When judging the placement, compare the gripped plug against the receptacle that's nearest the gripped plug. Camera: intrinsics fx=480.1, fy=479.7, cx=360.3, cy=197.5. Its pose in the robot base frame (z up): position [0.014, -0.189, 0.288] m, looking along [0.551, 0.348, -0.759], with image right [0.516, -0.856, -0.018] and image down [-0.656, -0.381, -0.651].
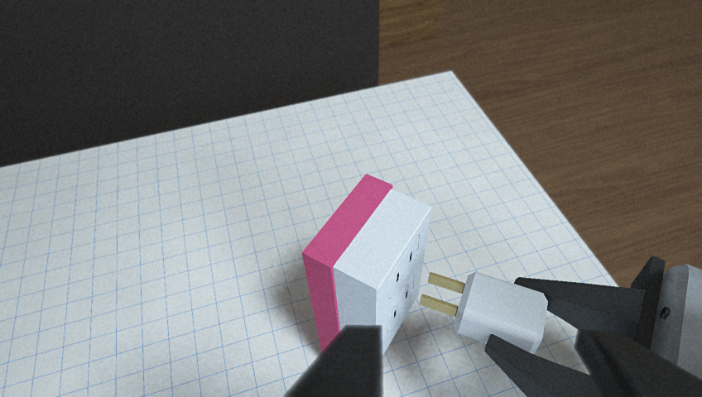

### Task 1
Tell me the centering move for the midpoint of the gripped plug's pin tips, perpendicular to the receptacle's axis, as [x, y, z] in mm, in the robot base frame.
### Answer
[5.1, 0.0, -0.1]
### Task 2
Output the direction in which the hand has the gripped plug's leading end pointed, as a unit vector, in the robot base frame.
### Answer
[-0.16, 0.99, 0.00]
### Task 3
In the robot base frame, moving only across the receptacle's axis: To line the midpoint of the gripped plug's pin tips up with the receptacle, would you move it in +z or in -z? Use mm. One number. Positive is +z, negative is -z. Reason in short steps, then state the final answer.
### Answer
Move down in the image ≈ -4.4 mm, along [-0.87, 0.00, -0.50]
Move away from the camera ≈ 2.6 mm, along [0.50, 0.00, -0.87]
z: -4.4 × -0.5 + 2.6 × -0.87 = -0.1 mm
Answer: -0.1
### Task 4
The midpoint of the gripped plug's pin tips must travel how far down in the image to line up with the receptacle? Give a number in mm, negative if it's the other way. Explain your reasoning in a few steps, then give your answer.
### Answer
Leading end at (424, 287), receptacle at (404, 266)
Gap along the axis ≈ 12.8 mm
Pushed straight in, it lands at (399, 275)
Its miss has a component of 9.8 px down in the image
Scale that way ≈ 2.22 px/mm
Offset = 9.8 / 2.22 = 4.4 mm
Answer: -4.4
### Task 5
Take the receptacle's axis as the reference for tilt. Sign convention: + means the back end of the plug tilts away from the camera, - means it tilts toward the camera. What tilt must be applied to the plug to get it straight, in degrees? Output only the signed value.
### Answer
-5
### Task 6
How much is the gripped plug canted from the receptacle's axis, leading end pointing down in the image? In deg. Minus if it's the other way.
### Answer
8
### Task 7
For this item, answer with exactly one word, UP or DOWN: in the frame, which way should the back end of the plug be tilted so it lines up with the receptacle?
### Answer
DOWN
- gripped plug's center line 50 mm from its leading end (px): (540, 326)
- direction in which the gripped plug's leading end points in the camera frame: [-0.93, -0.27, 0.26]
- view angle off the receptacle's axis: 78°
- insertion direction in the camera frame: [-0.86, -0.38, 0.35]
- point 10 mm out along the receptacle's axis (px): (424, 276)
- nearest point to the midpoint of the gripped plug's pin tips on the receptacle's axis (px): (429, 279)
